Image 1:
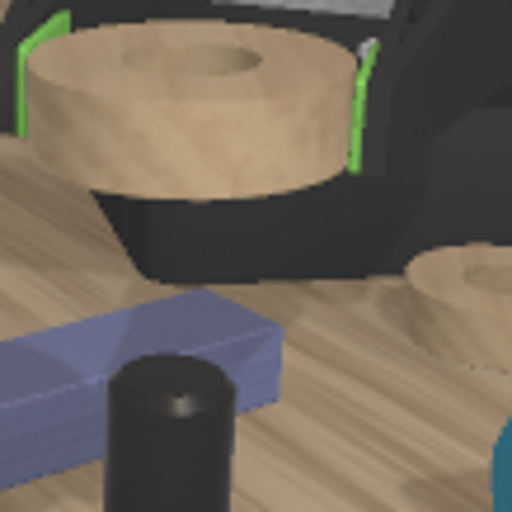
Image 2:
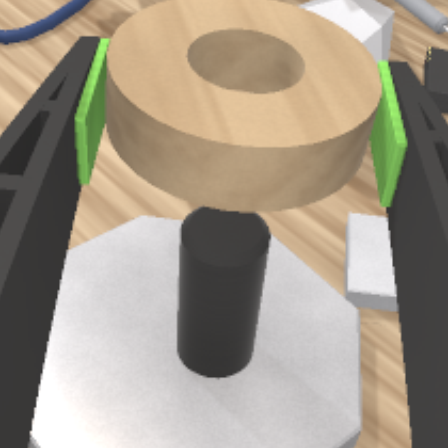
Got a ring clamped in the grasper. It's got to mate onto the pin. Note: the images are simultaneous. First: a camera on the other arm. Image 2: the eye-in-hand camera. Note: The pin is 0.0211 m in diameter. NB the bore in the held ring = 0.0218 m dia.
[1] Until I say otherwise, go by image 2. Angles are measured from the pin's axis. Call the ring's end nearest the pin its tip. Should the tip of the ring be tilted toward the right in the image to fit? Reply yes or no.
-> yes
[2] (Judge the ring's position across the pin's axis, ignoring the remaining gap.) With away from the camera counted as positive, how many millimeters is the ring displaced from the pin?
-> -6.6 mm
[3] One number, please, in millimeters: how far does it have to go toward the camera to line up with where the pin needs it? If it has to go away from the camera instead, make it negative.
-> -6.6 mm
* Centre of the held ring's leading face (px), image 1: (191, 150)
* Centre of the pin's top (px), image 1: (172, 374)
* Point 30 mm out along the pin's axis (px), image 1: (181, 196)
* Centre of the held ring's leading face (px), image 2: (237, 122)
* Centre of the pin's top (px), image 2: (226, 227)
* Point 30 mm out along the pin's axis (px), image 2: (235, 123)
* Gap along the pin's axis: 35.4 mm
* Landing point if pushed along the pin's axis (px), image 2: (225, 248)
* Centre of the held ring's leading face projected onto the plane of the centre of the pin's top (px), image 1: (181, 359)
